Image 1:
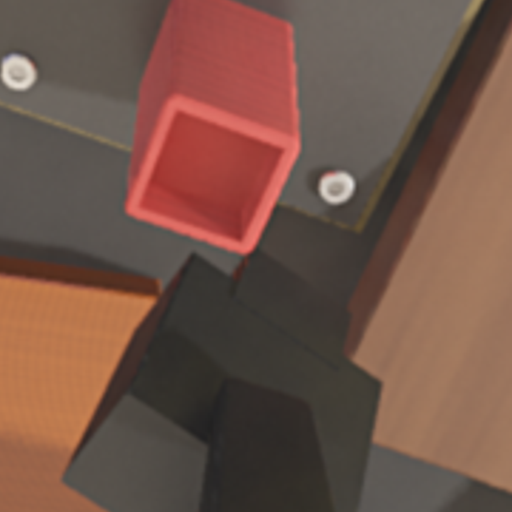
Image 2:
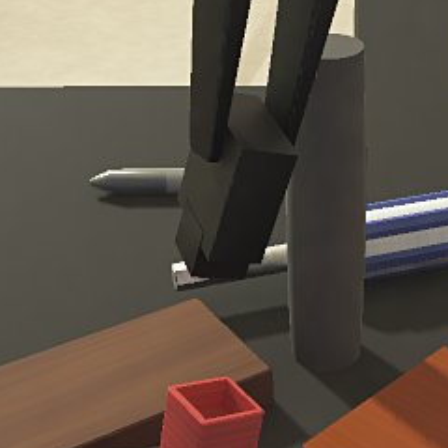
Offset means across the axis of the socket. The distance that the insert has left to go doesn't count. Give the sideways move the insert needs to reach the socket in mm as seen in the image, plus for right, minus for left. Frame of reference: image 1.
-6 mm
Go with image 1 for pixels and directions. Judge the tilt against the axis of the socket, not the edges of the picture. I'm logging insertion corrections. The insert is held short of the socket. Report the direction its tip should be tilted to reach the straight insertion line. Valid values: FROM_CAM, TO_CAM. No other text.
TO_CAM
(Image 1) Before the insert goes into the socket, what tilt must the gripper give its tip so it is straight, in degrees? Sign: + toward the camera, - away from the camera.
+4°
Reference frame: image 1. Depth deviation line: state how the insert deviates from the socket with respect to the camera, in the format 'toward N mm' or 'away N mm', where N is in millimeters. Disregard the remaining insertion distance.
toward 1 mm
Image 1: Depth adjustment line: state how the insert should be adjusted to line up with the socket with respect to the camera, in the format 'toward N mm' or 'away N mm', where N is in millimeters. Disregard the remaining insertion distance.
away 1 mm
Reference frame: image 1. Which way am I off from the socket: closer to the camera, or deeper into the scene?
Closer to the camera.
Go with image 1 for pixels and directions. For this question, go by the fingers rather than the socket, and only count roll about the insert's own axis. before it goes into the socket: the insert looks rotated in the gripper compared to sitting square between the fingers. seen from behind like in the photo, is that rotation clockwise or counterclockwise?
clockwise
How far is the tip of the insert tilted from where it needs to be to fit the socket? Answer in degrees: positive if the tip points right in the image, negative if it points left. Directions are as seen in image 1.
+11°
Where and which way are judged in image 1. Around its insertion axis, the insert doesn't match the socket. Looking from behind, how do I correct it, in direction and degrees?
Counter-clockwise by 12°
